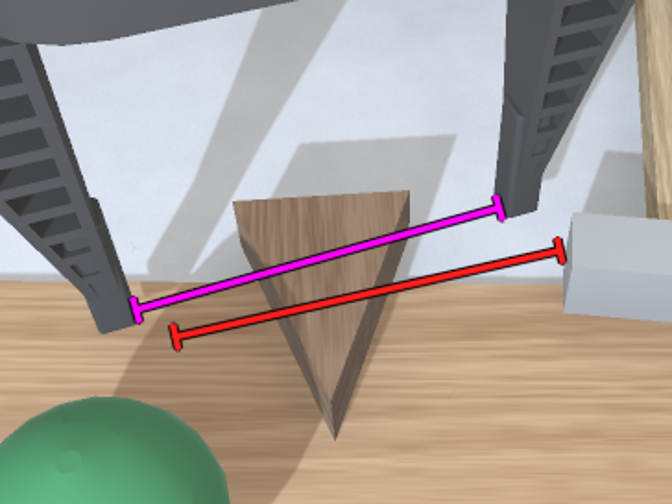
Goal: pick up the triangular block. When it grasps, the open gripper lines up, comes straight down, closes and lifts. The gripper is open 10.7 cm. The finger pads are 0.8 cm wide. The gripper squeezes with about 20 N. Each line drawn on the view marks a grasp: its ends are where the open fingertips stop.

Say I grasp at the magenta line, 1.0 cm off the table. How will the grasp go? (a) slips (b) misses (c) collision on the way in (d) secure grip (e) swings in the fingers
d
